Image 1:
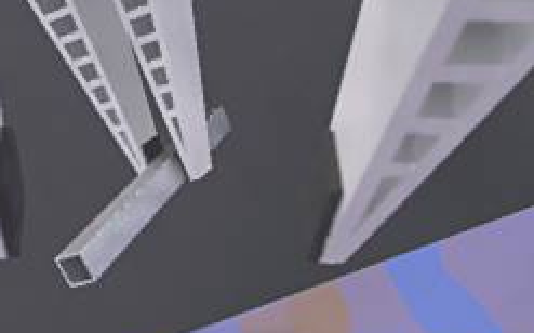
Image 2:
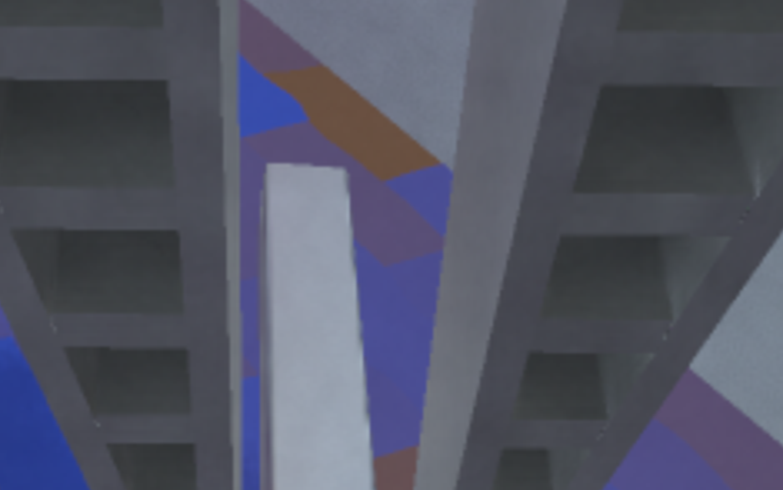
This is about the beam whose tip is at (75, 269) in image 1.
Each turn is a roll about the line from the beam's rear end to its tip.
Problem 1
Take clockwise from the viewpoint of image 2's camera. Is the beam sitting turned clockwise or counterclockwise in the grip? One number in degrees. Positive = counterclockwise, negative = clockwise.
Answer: -5
